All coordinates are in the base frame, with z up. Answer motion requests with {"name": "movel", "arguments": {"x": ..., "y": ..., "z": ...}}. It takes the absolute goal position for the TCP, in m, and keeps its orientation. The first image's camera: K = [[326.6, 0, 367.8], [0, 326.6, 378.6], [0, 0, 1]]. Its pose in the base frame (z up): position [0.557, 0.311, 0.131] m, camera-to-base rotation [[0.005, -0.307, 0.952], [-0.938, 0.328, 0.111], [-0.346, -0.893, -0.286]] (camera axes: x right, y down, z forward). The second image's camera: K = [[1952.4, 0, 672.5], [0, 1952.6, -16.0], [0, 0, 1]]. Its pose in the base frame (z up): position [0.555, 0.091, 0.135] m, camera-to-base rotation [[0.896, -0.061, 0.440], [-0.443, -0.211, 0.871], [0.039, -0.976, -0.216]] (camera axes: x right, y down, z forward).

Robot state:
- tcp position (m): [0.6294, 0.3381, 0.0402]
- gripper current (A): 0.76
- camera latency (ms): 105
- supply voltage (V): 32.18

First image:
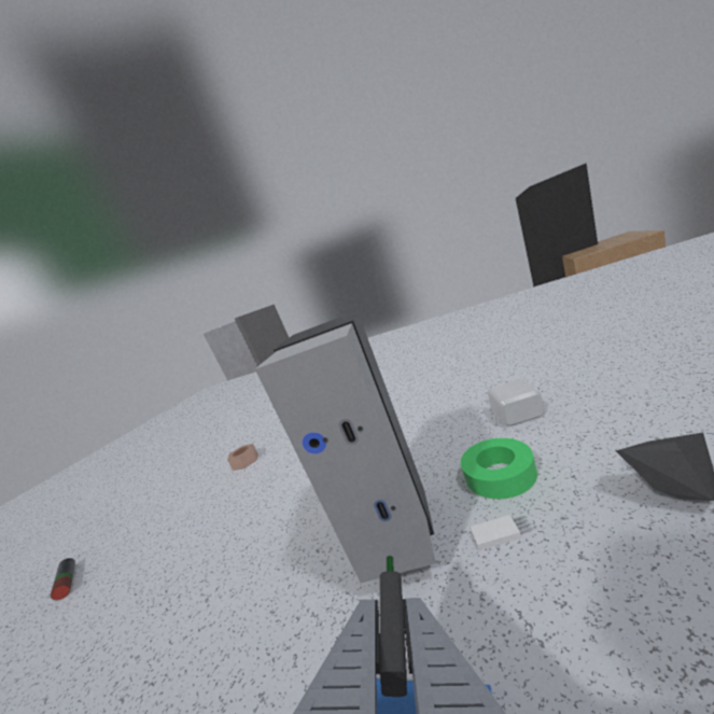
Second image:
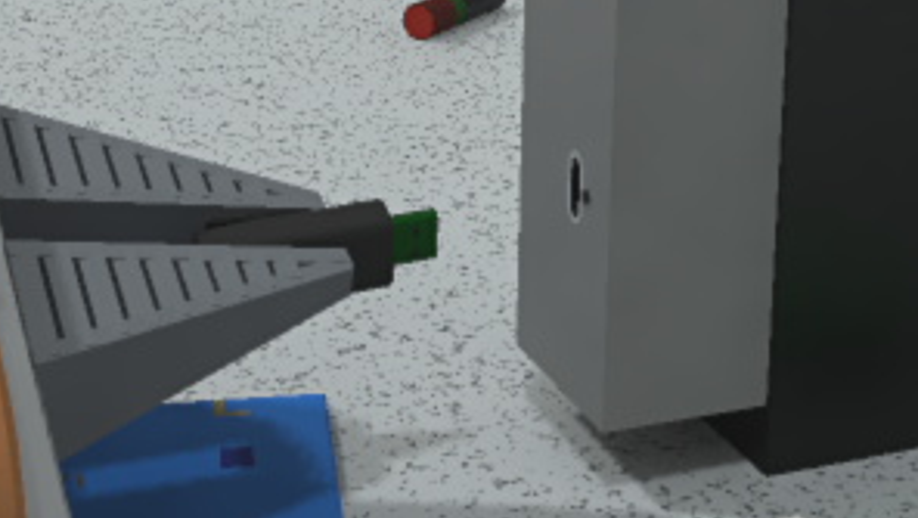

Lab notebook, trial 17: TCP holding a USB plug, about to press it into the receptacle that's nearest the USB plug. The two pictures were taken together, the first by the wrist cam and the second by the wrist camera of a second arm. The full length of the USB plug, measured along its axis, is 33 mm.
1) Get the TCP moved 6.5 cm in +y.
{"name": "movel", "arguments": {"x": 0.6294, "y": 0.4031, "z": 0.0402}}
